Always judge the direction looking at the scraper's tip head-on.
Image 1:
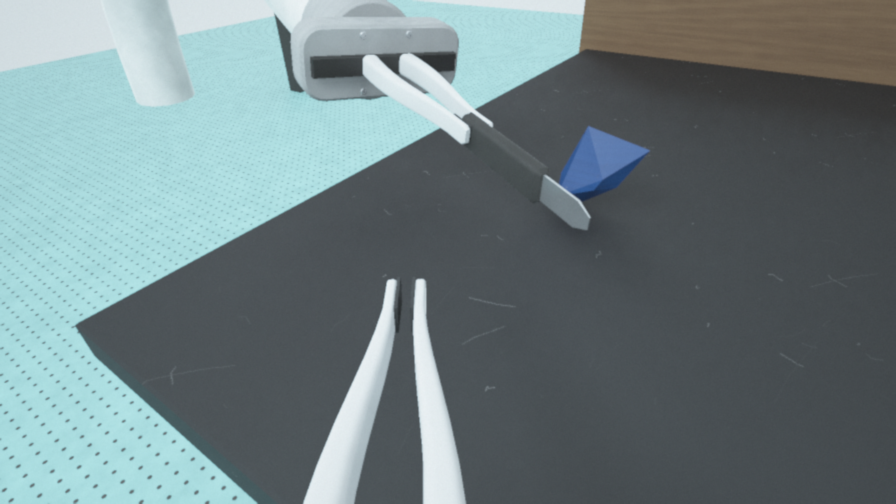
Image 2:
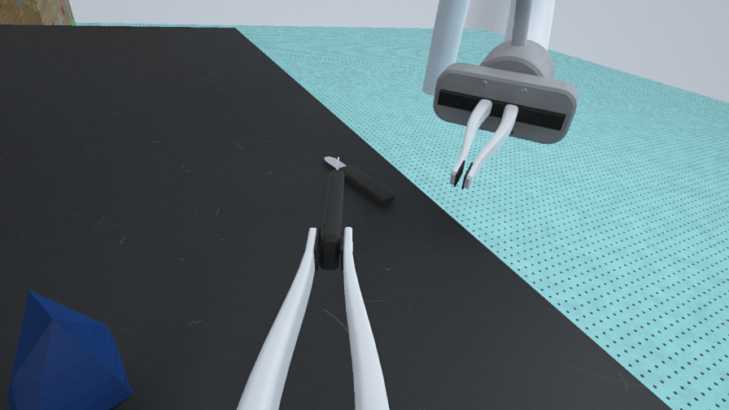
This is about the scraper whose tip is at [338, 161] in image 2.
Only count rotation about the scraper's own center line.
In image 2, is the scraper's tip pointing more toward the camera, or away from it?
away
